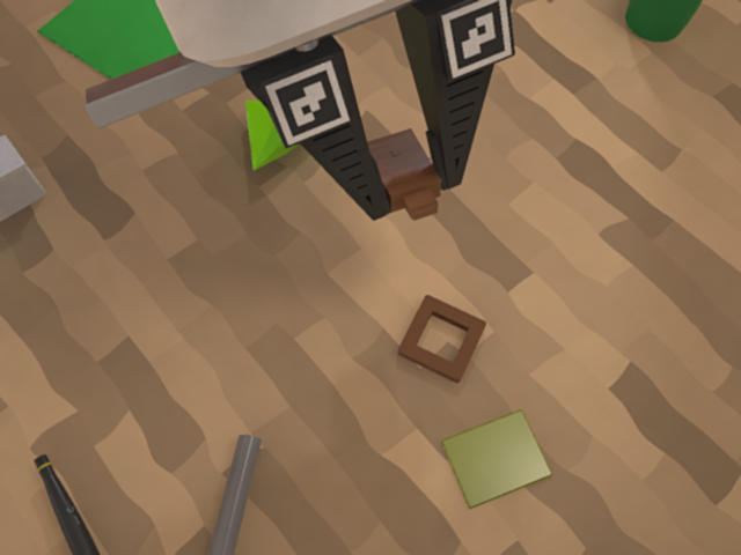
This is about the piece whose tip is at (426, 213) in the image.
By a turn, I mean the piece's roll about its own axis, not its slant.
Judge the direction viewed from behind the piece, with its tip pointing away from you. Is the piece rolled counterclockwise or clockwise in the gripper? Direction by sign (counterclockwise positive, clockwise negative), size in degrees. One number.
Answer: 7
